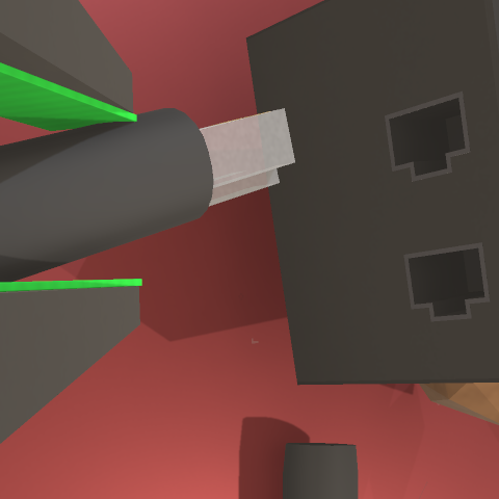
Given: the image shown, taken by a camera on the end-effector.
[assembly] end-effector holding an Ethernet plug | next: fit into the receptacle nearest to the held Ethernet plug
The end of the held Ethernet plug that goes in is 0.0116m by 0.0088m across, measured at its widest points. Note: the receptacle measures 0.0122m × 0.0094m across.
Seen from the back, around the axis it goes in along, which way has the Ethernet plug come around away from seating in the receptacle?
Clockwise
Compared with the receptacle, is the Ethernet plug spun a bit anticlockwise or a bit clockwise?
clockwise
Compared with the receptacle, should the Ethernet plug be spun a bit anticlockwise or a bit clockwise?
anticlockwise
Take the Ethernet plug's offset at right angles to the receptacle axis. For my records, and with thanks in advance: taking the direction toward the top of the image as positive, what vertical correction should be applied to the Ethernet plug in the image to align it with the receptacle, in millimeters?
+0.7 mm
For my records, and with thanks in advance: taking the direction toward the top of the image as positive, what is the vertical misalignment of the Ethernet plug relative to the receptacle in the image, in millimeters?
-0.7 mm
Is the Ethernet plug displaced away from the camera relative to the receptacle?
Yes
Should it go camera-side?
Yes.
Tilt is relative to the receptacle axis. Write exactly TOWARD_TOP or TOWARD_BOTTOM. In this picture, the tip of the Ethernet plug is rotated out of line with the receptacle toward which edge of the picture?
TOWARD_TOP
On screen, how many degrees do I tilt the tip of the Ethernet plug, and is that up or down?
10°, down
